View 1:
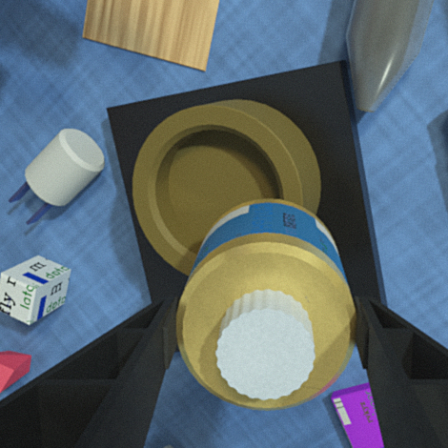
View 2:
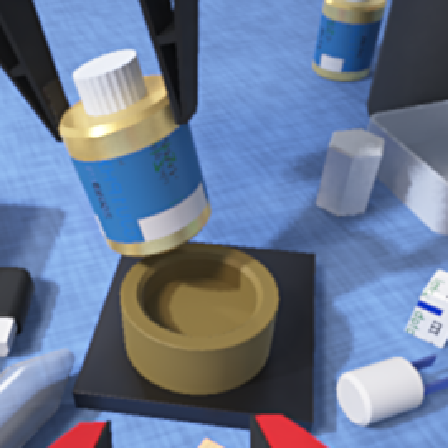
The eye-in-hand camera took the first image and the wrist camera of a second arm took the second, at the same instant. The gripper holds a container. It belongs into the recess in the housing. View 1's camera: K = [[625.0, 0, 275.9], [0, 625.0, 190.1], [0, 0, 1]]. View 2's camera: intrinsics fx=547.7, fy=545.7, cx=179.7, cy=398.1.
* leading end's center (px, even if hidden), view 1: (268, 264)
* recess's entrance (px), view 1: (213, 197)
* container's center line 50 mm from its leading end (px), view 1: (266, 330)
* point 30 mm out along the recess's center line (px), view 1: (176, 218)
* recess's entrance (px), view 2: (199, 291)
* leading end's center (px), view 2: (159, 227)
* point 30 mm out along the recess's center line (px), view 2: (202, 228)
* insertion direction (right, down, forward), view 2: [0.00, 0.61, 0.79]
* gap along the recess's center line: 1.3 cm
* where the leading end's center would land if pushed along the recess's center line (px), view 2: (160, 252)
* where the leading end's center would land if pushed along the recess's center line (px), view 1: (279, 253)
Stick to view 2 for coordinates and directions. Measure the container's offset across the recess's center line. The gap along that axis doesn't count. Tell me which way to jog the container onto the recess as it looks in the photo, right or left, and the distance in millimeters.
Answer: Right, 17 millimeters
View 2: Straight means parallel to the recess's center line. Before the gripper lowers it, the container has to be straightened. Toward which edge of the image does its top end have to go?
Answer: Right
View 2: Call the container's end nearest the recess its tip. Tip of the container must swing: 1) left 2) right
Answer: 1
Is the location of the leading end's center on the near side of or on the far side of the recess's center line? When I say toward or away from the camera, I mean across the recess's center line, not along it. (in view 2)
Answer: far side
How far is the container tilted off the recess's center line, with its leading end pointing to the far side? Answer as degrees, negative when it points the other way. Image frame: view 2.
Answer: -6
